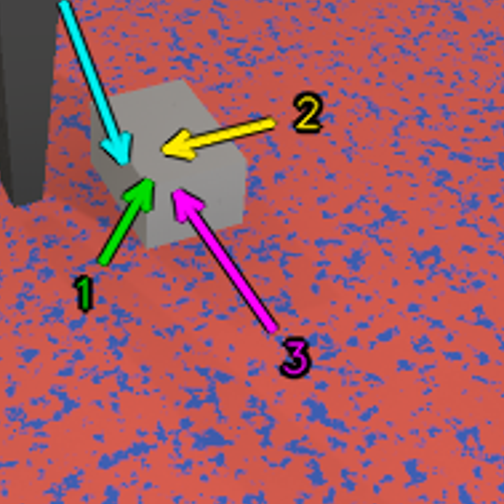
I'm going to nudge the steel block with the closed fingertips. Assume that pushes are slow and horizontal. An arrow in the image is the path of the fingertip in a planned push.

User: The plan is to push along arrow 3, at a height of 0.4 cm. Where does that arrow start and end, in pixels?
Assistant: From (272, 328) to (178, 194)

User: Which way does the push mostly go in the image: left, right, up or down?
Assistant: up

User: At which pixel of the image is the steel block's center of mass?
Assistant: (165, 161)

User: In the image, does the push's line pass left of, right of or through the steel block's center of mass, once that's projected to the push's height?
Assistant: Through it

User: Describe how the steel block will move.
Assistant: It slides along with almost no turn.
